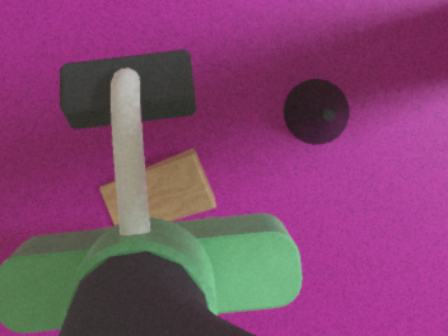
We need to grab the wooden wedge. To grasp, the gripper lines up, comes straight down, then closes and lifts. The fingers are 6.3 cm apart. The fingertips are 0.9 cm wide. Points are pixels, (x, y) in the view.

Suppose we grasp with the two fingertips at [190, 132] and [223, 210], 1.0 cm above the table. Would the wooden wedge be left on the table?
No.
